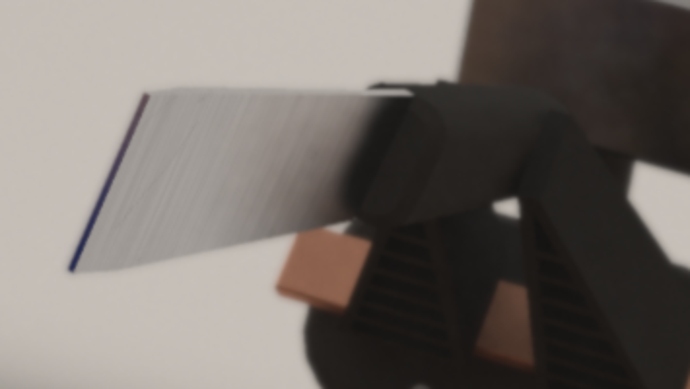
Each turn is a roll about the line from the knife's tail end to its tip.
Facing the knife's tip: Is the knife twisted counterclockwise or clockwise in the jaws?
Clockwise

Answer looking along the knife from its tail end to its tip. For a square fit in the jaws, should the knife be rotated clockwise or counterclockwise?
Clockwise

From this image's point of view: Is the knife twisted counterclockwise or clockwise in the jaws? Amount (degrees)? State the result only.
Clockwise, 13°

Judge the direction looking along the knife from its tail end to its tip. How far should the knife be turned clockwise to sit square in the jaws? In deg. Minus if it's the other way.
13
